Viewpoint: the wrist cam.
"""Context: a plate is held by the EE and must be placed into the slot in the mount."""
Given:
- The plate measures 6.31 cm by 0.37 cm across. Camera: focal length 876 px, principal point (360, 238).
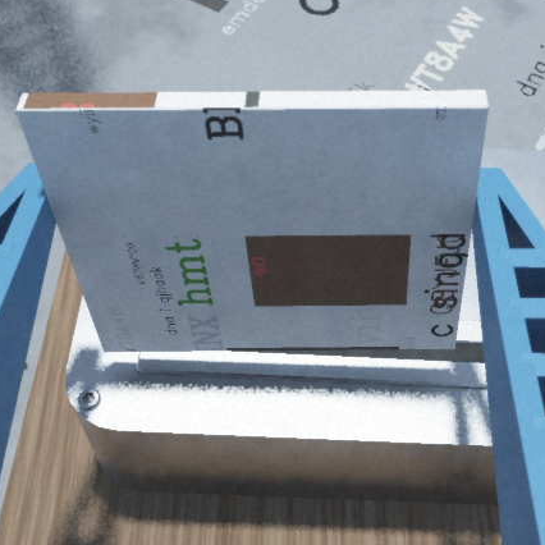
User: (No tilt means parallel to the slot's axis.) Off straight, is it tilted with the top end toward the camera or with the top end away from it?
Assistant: Top away
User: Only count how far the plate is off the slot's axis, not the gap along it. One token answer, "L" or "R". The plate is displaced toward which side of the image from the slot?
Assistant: L
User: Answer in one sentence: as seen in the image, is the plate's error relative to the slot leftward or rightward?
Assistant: Its error is leftward.
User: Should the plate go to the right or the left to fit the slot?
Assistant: It should go to the right.
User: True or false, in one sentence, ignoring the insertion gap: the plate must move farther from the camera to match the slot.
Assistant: True, it must move farther from the camera.
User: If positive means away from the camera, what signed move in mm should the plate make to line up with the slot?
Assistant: +4.6 mm
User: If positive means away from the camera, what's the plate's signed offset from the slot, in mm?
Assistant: -4.6 mm
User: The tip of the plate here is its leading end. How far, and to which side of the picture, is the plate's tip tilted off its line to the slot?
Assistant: 4° to the right
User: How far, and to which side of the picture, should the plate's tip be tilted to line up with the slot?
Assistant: 4° to the left
